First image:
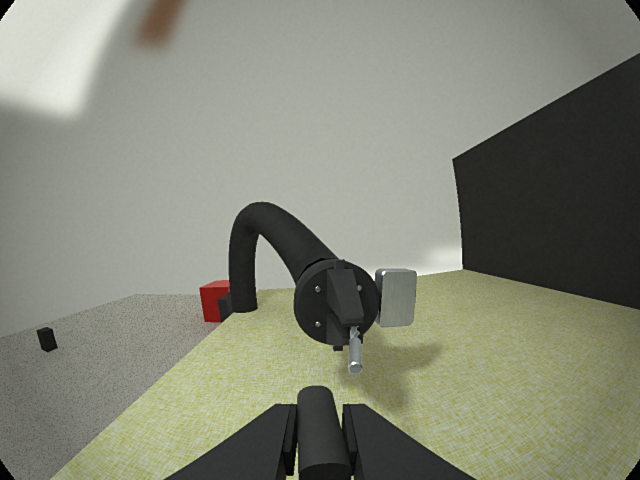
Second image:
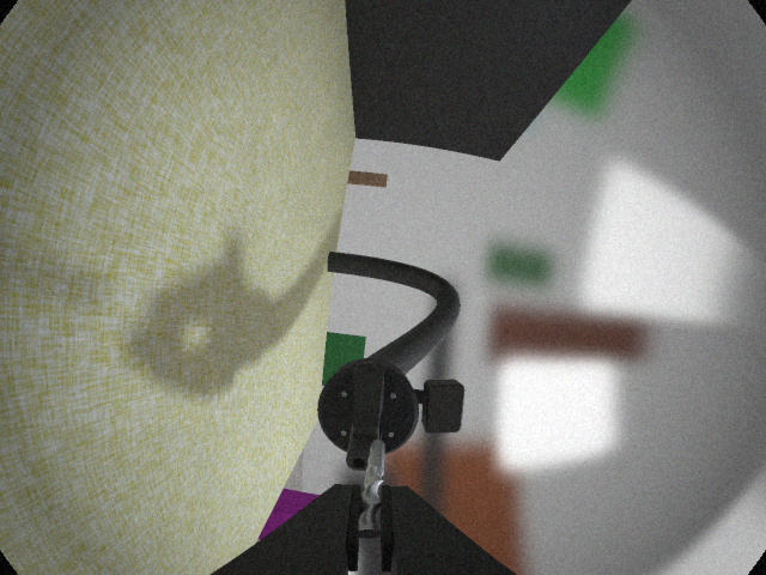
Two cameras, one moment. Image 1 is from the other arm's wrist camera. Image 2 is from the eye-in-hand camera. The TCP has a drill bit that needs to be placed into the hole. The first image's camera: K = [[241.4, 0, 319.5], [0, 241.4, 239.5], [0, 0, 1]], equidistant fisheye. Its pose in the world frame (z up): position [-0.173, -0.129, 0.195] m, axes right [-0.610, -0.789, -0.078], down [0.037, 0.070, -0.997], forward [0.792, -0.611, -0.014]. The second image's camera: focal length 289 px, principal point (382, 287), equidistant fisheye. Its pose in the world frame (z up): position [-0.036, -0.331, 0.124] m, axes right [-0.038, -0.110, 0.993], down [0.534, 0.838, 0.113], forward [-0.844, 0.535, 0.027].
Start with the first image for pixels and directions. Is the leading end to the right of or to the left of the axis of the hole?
right
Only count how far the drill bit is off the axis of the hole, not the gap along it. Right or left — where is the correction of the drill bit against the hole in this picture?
Left
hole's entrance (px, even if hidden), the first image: (314, 403)
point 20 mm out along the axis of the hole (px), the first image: (311, 379)
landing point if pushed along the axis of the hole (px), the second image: (377, 434)
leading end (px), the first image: (355, 368)
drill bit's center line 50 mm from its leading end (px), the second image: (373, 489)
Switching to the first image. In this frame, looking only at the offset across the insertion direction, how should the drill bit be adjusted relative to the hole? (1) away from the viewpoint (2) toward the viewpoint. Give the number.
1
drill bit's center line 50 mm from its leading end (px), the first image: (354, 333)
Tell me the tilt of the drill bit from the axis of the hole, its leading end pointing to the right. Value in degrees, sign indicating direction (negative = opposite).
-12
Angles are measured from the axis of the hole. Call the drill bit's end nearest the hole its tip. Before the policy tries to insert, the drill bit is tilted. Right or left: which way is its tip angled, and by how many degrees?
Left, 12 degrees
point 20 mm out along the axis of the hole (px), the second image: (356, 484)
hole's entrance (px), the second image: (359, 463)
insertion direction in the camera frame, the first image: [0.09, 0.00, -1.00]
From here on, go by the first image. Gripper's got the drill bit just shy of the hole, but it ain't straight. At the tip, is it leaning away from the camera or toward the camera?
Toward
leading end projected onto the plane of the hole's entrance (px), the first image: (361, 381)
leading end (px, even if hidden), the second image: (377, 445)
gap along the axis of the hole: 11 mm
